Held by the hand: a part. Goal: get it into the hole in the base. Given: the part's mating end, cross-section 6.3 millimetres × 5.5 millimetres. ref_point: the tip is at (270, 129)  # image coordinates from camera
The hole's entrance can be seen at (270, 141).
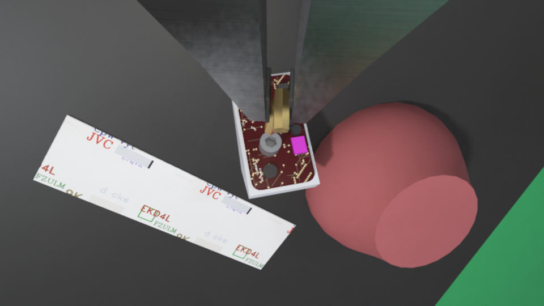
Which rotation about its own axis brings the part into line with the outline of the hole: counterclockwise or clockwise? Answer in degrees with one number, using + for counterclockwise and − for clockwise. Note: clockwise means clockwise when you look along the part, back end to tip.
12
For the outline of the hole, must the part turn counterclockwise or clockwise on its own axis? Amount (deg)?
12° counterclockwise
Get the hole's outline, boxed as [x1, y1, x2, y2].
[265, 135, 276, 147]
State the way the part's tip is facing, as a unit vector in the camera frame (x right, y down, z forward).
[-0.12, 0.25, 0.96]
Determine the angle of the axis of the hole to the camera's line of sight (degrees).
17
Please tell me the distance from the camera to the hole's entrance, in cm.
17.8 cm
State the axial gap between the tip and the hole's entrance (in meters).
0.018
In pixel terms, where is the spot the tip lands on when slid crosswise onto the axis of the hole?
(274, 130)
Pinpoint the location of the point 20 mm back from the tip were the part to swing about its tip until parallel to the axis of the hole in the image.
(275, 113)
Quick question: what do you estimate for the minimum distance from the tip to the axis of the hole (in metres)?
0.002
